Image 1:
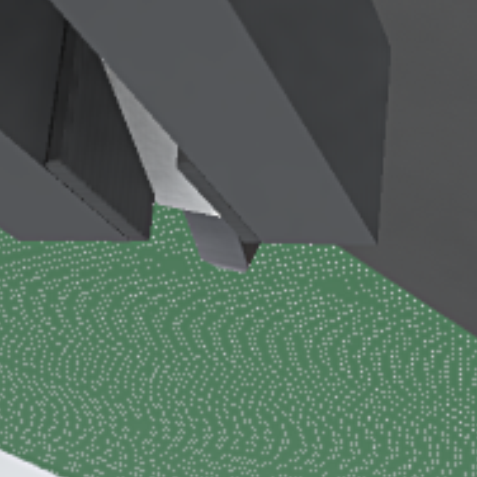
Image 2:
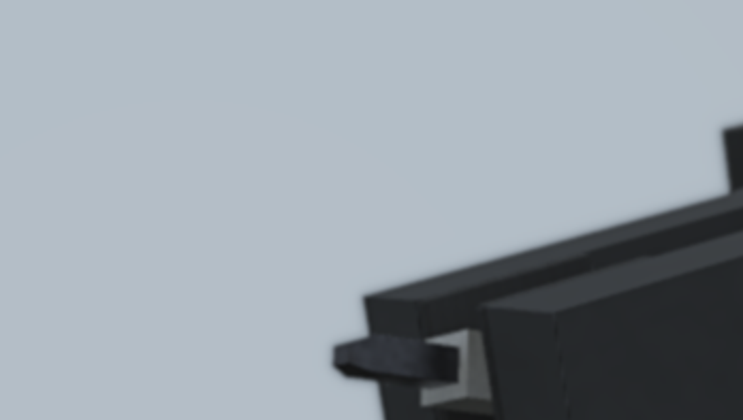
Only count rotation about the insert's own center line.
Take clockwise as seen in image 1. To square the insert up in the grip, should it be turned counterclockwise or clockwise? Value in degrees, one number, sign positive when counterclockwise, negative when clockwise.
12
